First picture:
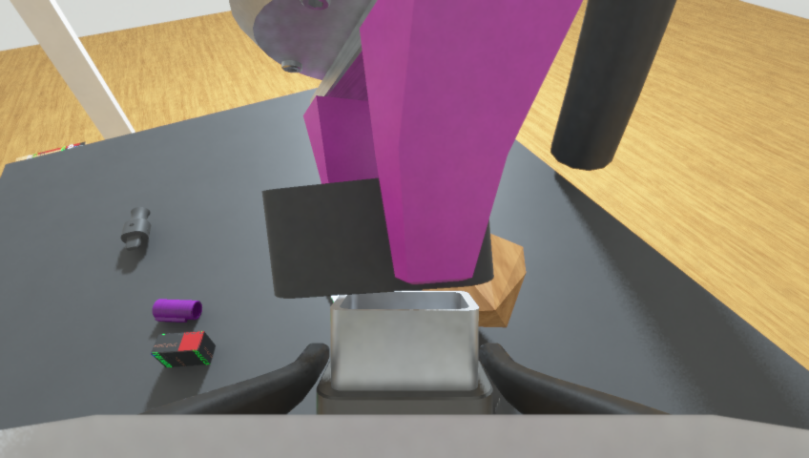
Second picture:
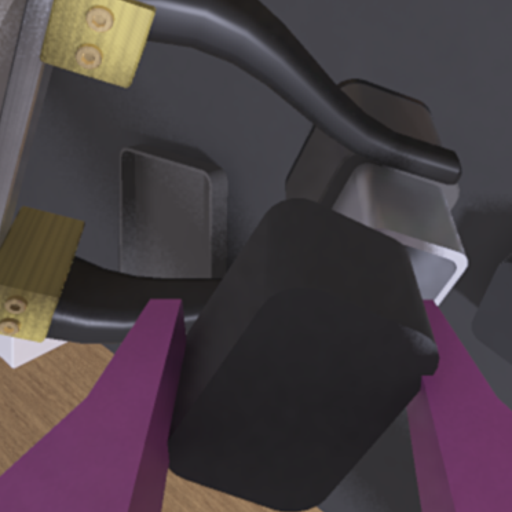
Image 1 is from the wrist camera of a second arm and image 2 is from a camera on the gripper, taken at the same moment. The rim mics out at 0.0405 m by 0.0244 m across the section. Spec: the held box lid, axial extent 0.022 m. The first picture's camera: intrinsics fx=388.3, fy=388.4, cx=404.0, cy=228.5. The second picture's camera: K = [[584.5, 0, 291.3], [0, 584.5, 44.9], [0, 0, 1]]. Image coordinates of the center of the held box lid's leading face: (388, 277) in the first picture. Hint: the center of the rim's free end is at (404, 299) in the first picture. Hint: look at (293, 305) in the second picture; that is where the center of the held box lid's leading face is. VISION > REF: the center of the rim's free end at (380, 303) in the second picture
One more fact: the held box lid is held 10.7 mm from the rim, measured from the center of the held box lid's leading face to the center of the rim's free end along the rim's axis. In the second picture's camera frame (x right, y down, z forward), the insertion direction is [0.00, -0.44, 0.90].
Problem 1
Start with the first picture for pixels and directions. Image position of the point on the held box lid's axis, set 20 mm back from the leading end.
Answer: (379, 192)

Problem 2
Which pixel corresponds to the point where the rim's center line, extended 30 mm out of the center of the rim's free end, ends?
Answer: (404, 197)

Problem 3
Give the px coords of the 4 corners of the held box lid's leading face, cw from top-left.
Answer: (262, 300), (315, 272), (484, 259), (498, 285)

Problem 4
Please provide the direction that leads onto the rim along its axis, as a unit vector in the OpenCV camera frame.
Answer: [0.00, 1.00, 0.05]

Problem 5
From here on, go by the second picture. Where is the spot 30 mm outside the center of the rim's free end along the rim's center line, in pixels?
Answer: (403, 444)

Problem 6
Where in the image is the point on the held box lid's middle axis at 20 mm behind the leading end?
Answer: (296, 398)

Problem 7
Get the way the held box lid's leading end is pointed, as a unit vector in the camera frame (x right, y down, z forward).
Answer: [-0.02, -0.36, 0.93]

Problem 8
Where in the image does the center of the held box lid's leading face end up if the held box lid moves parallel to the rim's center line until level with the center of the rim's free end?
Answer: (293, 263)

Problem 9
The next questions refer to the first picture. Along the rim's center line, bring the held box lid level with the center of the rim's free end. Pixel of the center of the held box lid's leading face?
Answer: (388, 322)

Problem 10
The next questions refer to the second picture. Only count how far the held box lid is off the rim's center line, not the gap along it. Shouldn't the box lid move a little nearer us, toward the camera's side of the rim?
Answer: No

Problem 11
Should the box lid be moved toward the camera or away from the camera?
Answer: away from the camera

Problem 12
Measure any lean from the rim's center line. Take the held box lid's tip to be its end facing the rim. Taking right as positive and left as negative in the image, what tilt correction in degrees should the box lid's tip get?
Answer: 2°

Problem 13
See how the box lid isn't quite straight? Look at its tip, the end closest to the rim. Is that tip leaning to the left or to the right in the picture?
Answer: Left

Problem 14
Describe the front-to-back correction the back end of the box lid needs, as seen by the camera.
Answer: Leaning away from the camera

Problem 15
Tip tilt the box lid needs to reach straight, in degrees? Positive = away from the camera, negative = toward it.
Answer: -5°

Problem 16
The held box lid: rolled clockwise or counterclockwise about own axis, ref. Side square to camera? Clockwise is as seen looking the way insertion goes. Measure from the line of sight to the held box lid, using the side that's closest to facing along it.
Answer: clockwise

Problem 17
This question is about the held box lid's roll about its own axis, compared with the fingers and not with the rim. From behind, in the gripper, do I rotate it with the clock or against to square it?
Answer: against

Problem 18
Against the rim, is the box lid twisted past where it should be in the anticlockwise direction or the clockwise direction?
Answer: clockwise

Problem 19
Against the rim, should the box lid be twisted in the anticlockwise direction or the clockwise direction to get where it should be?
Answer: anticlockwise

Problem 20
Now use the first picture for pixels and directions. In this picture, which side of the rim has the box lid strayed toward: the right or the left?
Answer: It has strayed toward the left.
